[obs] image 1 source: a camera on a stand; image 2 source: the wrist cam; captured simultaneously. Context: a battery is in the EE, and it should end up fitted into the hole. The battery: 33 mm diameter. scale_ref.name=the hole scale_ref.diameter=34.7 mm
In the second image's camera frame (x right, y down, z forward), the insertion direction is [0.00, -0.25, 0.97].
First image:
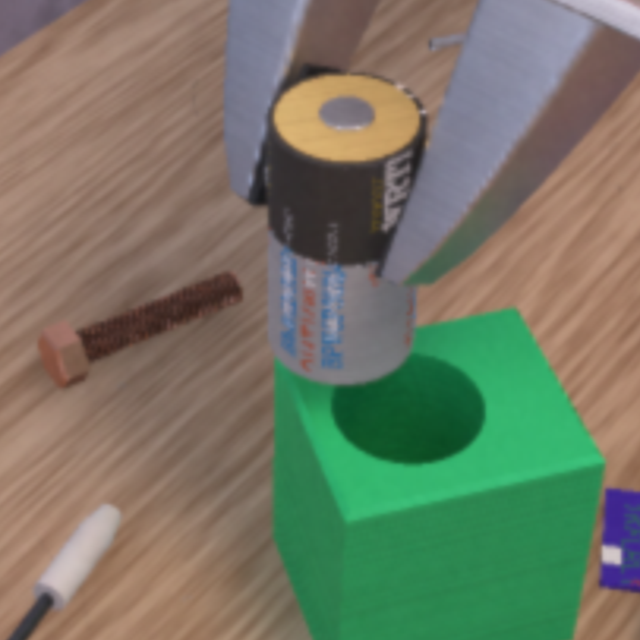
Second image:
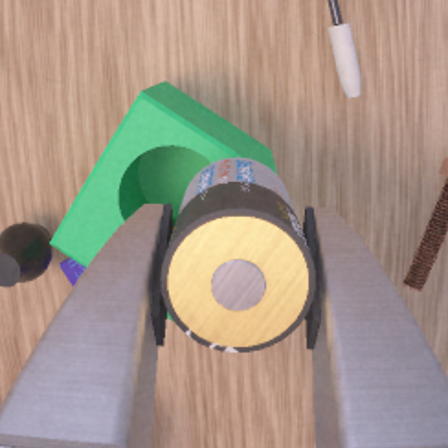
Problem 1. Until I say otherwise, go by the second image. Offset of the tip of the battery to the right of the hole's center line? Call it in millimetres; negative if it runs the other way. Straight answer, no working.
20.6
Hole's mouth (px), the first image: (408,406)
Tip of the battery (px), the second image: (236,210)
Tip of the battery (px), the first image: (341,334)
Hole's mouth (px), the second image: (171,199)
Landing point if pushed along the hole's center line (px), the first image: (339,361)
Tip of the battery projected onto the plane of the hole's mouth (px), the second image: (236,203)
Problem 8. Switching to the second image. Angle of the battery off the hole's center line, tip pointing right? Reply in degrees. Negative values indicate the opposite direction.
-1
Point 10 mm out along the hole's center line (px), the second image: (168,207)
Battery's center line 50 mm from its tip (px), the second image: (237,266)
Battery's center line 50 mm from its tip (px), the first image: (345,159)
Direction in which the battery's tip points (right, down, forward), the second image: [-0.01, -0.25, 0.97]
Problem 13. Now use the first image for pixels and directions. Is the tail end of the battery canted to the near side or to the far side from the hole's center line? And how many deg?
Far side, 1°
